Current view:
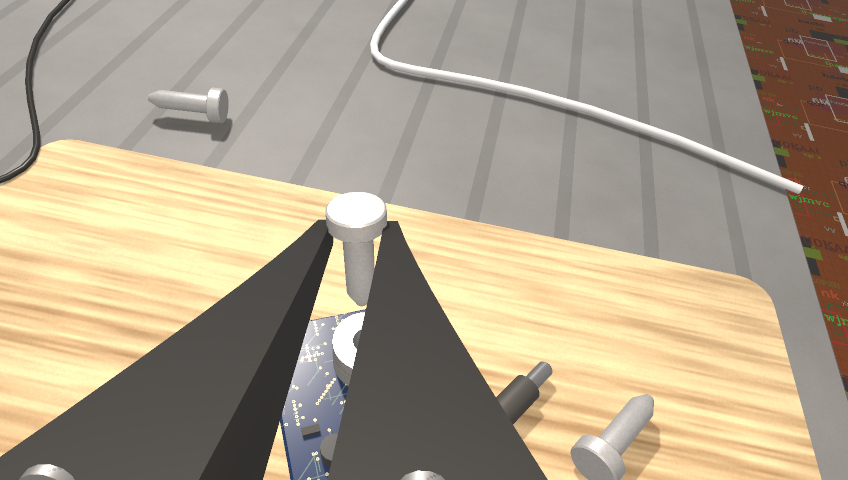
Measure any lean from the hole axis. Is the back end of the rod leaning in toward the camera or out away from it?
away
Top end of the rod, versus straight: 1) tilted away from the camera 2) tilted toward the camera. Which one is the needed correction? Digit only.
2
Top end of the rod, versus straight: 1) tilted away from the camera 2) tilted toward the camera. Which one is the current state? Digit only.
1
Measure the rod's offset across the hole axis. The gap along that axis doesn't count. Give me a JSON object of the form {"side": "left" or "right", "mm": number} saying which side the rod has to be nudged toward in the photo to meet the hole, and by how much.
{"side": "right", "mm": 2.2}
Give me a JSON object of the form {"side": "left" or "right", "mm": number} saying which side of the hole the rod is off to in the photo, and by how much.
{"side": "left", "mm": 2.2}
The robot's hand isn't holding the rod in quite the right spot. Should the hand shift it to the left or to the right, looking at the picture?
It should shift it to the right.
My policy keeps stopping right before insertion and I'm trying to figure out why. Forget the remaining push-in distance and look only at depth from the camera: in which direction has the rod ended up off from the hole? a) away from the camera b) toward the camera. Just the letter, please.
a
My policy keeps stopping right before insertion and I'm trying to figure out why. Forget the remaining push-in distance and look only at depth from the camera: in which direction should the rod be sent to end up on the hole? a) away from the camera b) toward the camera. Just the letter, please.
b
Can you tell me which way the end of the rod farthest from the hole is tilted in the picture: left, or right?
Left
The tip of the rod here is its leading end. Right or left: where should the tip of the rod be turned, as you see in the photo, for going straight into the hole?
left
